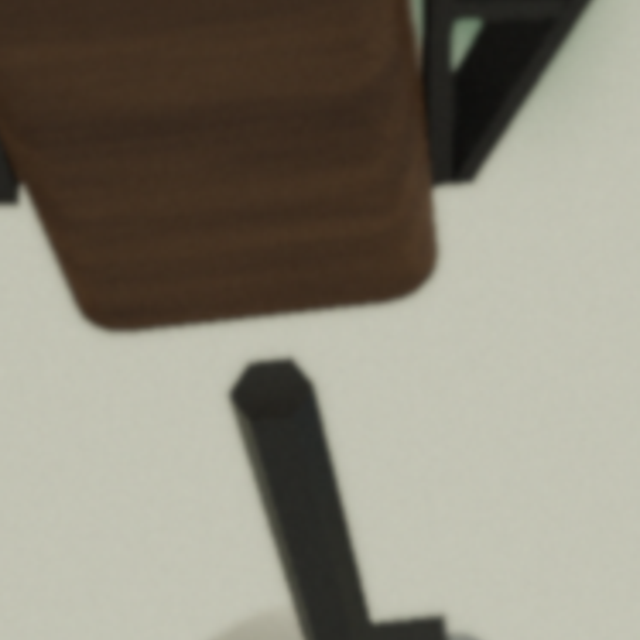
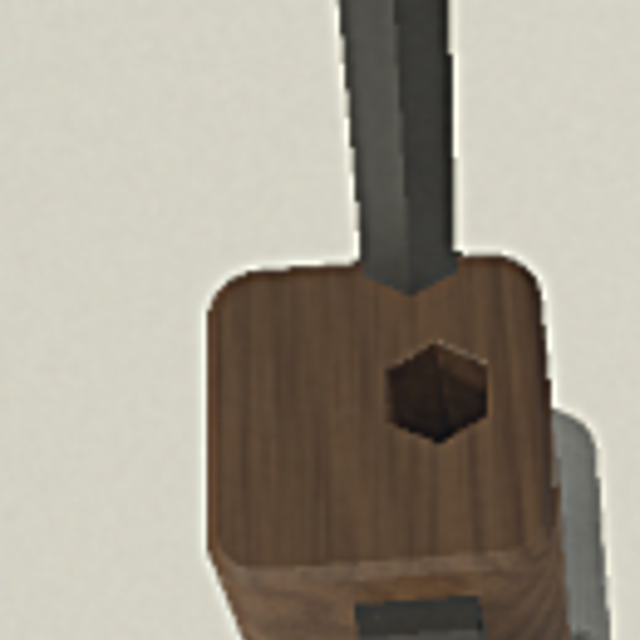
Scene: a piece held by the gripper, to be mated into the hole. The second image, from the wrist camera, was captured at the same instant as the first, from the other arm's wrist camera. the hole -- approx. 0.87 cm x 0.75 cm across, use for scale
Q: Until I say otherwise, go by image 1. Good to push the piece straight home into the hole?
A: Not yet. Swing the piece's tail end 4° away from the camera, pivoting on its leading end. Move the piece 1.2 mm right and 0.6 mm towards the camera. Then guide it straight in.
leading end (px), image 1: (270,388)
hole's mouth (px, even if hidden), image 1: (242,238)
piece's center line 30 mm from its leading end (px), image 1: (324,584)
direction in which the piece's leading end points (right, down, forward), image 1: [-0.08, -0.49, -0.87]
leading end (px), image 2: (408,250)
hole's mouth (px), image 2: (437,392)
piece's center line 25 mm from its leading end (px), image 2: (396,39)
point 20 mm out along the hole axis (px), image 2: (413,258)
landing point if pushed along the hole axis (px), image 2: (431,377)
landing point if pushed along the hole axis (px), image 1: (225,237)
